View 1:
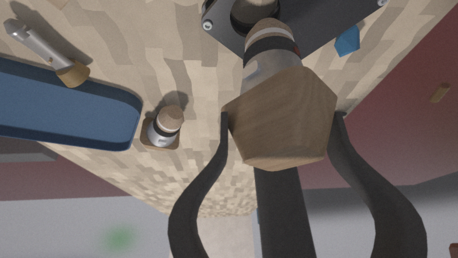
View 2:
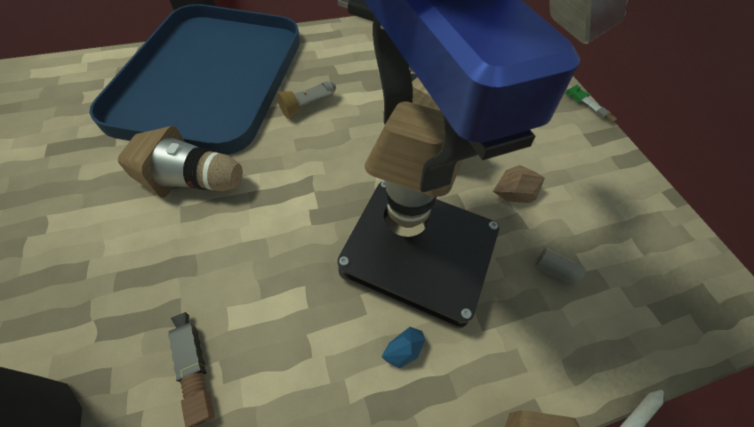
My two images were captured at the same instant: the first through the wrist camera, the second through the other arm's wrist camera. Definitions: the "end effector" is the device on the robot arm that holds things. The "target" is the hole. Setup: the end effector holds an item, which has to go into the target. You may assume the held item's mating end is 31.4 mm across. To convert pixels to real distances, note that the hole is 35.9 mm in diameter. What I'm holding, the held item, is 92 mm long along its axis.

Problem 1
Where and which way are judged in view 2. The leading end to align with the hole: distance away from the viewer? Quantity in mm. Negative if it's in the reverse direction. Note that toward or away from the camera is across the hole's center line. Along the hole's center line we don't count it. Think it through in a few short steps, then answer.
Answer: View 2: leading end at (407, 216), hole at (406, 216)
View 1: leading end at (267, 31), hole at (255, 16)
Let g be the gap along the axis, d the offset away from view 2's camera, and s the offset to the right in view 2
s ≈ 1.3 mm
In view 2 it looks 0.5 mm out along the axis: 0.54 g + 0.84 d = 0.5
In view 1 it looks 11.1 mm out along the axis: 0.54 g - 0.63 d - 0.56 s = 11.1
Solving: g = 12.9 mm, d = -7.7 mm
=> 7.7

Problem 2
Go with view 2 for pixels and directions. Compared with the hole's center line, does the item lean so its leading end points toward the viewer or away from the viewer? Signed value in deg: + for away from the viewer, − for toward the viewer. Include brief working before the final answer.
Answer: If it were straight, the item would be seen about 33° from end-on
It's seen about 34° from end-on
Its tail end leans 34 - 33 = 1° away from the viewer, so its leading end points toward the viewer
=> -1

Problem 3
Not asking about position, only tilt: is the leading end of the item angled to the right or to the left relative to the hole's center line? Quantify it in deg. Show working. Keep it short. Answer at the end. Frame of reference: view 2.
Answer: Leading end at (407, 216)
50 mm back along its center line: (413, 172)
If it were straight, that would be at (417, 174)
The difference has a component of 4.5 px to the left
At about 1.57 px/mm, that's 4.5 / 1.57 = 2.9 mm
Its tail end leans asin(2.9 / 50) = 3° that way, so its leading end points to the right
=> Right, 3 degrees

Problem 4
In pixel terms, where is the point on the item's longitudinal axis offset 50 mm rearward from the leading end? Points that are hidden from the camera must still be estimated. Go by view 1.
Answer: (274, 90)

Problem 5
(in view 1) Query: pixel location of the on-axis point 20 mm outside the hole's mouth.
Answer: (258, 34)

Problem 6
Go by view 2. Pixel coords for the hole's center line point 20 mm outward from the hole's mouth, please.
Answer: (409, 202)

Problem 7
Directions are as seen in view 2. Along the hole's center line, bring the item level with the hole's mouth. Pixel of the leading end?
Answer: (405, 225)

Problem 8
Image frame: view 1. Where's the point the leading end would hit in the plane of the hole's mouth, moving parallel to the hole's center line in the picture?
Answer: (264, 20)
